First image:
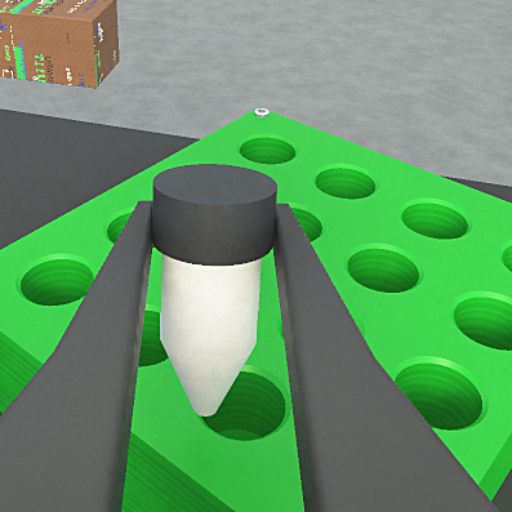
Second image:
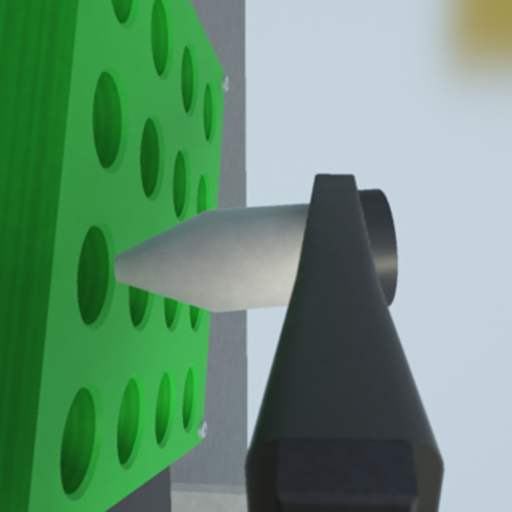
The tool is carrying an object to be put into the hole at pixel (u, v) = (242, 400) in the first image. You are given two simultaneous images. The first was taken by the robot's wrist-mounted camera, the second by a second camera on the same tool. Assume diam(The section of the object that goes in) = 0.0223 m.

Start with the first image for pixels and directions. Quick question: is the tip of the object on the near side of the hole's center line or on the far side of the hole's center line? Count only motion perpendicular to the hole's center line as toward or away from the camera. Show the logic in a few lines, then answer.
The first image: tip at (205, 409), hole at (242, 400)
The second image: tip at (115, 268), hole at (98, 275)
Let g be the gap along the axis, d the offset away from the first image's camera, and s the offset to the right in the first image
s ≈ -9.2 mm
In the first image it looks -2.7 mm out along the axis: 0.66 g + 0.75 d + 0.03 s = -2.7
In the second image it looks 3.5 mm out along the axis: 0.94 g + 0.28 d + 0.18 s = 3.5
Solving: g = 8.7 mm, d = -10.9 mm
=> Near side
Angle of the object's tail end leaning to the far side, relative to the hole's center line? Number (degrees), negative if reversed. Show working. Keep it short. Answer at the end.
If it were straight, the object would be seen about 40° from end-on
It's seen about 54° from end-on
Its tail end leans 54 - 40 = 14° to the far side, so its tip points to the near side
=> +14
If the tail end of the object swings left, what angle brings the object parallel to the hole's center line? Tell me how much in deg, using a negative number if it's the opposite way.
0
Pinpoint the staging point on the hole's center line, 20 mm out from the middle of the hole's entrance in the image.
(245, 345)
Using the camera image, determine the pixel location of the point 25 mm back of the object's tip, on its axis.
(209, 318)
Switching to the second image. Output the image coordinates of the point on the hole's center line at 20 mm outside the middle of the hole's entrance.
(183, 278)
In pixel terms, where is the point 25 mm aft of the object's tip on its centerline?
(234, 259)
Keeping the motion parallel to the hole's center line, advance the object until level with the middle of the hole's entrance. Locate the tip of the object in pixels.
(75, 266)
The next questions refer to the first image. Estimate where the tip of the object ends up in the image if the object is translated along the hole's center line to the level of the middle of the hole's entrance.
(204, 432)
